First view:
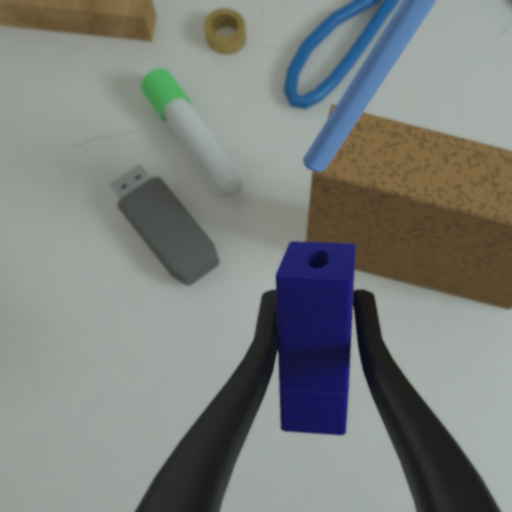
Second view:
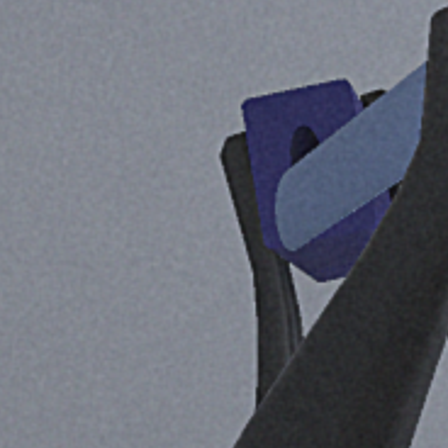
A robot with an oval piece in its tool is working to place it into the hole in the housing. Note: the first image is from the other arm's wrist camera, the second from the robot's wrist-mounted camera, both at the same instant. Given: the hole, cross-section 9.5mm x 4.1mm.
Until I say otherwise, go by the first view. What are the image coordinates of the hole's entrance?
(318, 259)

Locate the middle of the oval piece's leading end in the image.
(313, 165)

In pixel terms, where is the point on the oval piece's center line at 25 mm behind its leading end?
(413, 10)

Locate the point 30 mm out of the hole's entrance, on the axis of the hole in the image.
(320, 86)

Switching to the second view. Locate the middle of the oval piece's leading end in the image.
(290, 210)

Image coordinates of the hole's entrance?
(308, 162)

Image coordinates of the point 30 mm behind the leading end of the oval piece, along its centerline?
(415, 120)

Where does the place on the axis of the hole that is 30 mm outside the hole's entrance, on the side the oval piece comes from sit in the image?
(255, 102)

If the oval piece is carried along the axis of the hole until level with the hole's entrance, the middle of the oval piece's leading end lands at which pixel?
(320, 237)

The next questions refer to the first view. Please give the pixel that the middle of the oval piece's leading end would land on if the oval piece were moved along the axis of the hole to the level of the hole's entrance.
(312, 278)

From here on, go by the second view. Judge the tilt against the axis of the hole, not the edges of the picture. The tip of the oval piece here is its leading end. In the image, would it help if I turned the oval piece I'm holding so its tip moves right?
Yes

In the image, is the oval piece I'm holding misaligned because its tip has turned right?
No

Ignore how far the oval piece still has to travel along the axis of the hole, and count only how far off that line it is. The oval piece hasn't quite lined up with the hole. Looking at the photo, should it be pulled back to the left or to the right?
It should be pulled back to the left.

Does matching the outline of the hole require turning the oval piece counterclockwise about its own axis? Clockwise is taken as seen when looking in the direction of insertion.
Yes

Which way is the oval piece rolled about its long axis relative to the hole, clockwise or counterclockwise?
Clockwise

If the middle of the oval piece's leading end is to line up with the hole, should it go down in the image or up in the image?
Up

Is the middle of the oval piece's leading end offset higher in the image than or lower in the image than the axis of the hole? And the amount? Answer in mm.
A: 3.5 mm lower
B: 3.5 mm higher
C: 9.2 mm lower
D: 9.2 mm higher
C

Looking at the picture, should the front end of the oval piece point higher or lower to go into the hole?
higher

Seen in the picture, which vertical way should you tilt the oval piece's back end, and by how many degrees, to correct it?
Down, 8°

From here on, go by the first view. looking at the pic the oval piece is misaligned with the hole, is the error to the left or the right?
to the left
